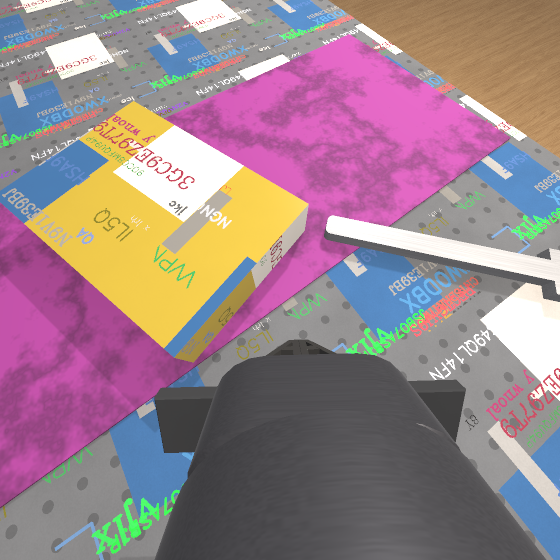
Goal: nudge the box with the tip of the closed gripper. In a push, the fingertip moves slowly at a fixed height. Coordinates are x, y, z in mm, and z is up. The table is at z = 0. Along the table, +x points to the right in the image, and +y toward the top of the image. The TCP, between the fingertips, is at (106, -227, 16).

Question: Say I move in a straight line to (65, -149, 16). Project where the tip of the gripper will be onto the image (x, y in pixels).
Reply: (234, 226)

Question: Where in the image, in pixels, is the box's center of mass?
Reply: (159, 214)

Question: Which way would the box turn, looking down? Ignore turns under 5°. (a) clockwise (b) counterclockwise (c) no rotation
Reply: b

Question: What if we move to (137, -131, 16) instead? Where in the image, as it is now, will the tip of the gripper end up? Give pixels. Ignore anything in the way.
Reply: (341, 204)
